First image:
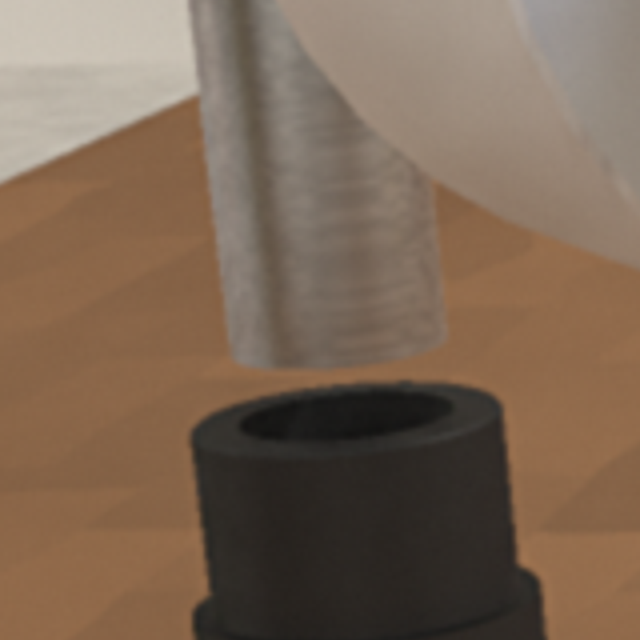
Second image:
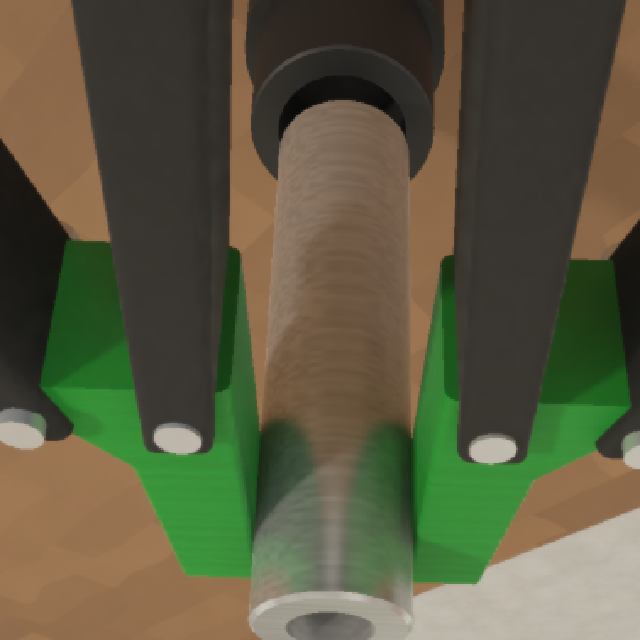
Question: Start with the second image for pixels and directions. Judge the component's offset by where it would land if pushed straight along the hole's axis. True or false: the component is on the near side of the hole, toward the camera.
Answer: True
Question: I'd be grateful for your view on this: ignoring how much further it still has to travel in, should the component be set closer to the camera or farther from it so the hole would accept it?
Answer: farther
